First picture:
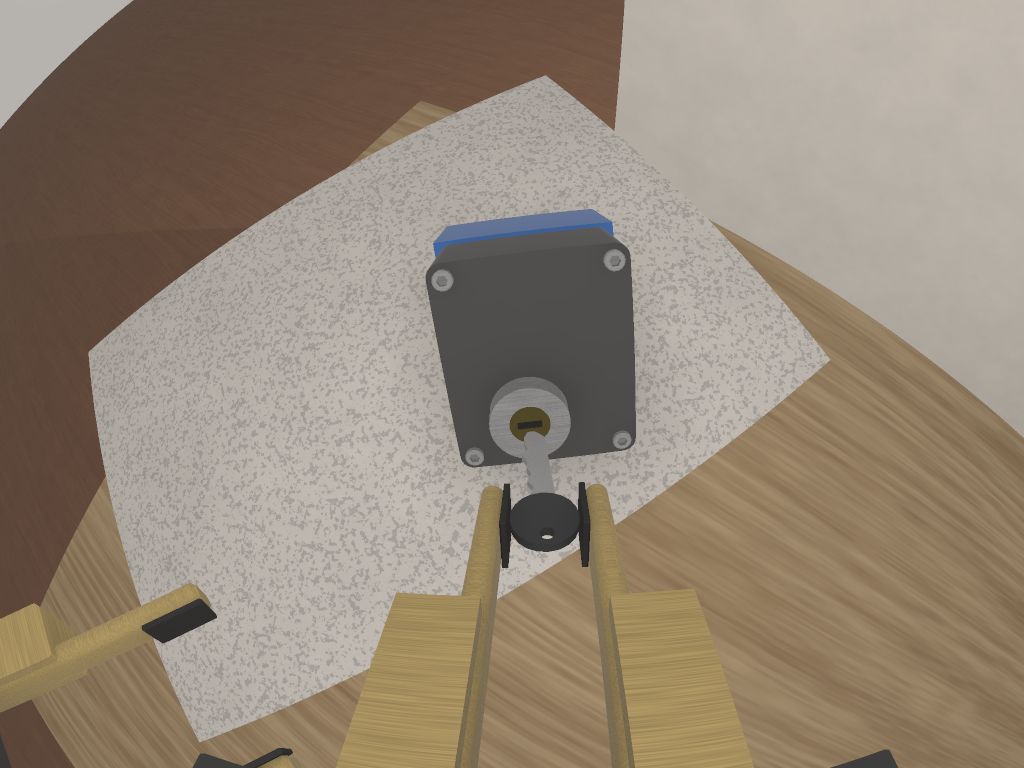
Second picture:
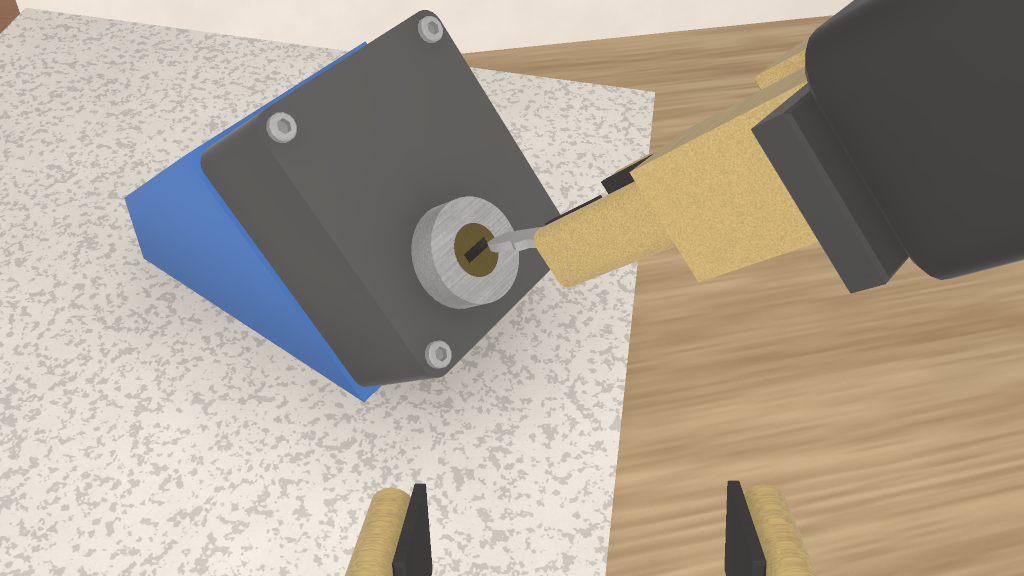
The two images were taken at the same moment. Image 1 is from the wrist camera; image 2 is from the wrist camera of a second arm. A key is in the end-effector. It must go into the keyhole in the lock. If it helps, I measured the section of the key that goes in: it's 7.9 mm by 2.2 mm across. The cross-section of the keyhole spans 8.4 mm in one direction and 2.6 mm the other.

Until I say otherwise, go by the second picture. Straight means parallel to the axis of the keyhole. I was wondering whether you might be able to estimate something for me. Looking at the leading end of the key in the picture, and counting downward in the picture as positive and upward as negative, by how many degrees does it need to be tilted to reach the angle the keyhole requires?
+6°
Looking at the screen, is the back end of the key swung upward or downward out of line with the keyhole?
downward
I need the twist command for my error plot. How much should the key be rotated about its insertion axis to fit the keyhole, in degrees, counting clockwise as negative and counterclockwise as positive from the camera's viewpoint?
5°
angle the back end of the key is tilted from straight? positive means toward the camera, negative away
-5°
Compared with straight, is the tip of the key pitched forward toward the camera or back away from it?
The tip is pitched forward toward the camera.
